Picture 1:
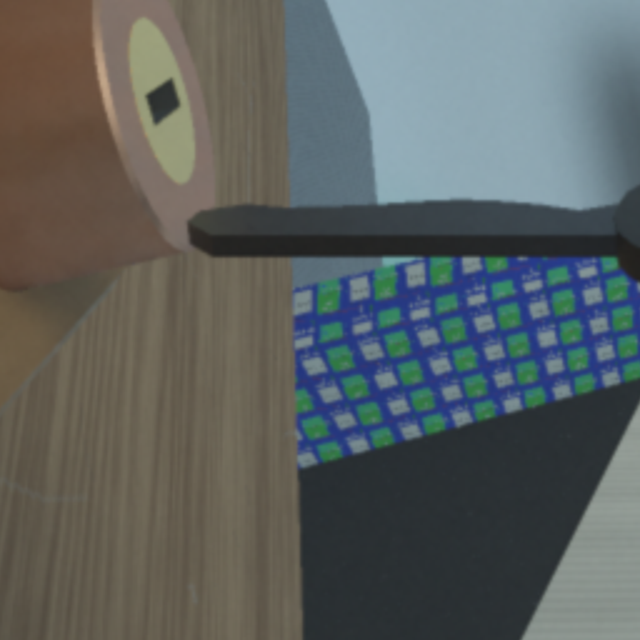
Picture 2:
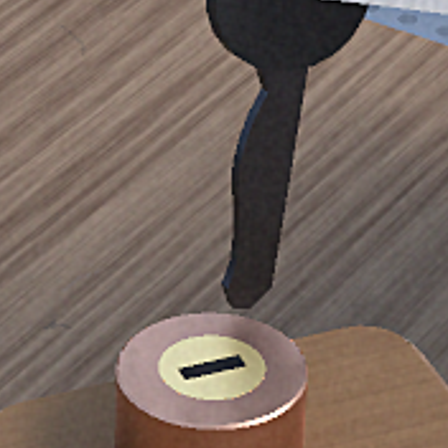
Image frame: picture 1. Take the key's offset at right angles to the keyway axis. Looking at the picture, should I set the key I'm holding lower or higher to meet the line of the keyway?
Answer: higher
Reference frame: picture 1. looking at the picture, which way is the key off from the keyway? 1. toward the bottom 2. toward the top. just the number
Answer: 1
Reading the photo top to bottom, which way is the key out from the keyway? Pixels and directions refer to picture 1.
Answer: Toward the bottom
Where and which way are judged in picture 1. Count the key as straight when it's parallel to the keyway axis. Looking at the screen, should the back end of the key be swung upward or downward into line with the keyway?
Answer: upward
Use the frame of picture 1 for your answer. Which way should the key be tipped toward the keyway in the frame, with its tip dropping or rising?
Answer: dropping
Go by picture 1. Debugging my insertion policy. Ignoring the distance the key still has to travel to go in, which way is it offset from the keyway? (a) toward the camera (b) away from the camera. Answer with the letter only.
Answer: a
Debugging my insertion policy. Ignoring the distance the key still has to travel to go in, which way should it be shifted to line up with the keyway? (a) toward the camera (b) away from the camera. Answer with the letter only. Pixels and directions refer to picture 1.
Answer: b
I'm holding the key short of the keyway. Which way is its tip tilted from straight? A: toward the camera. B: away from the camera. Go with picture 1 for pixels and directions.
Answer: B
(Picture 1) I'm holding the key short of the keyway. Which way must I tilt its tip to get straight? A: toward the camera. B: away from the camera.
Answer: A
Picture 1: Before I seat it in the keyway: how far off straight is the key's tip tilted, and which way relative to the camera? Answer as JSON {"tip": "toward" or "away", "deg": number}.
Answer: {"tip": "away", "deg": 10}
